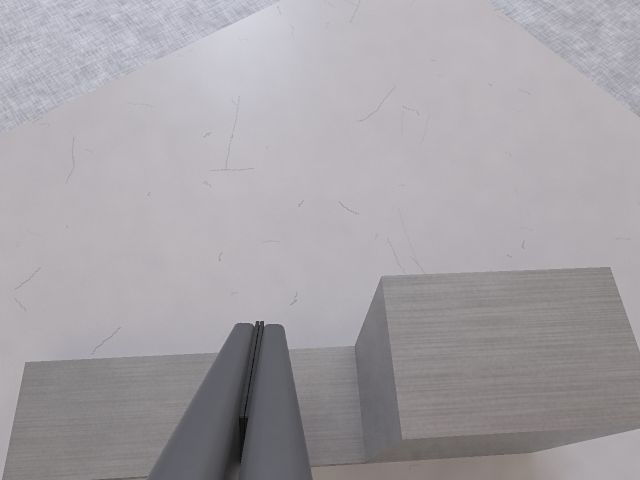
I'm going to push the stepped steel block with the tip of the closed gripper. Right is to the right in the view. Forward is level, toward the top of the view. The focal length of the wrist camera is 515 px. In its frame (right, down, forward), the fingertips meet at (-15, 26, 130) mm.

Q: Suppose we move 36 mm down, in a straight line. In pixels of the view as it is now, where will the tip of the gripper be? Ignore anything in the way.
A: (266, 375)

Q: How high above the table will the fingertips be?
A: 21 mm

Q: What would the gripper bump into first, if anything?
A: Nothing

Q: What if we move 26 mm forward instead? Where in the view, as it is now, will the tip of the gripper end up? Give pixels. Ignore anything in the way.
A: (265, 250)

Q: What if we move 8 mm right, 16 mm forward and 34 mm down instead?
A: (292, 323)

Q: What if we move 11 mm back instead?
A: (257, 388)

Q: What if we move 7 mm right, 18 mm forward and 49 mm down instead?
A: (291, 332)

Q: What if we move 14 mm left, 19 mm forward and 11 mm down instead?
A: (216, 287)

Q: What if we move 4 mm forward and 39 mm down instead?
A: (267, 364)
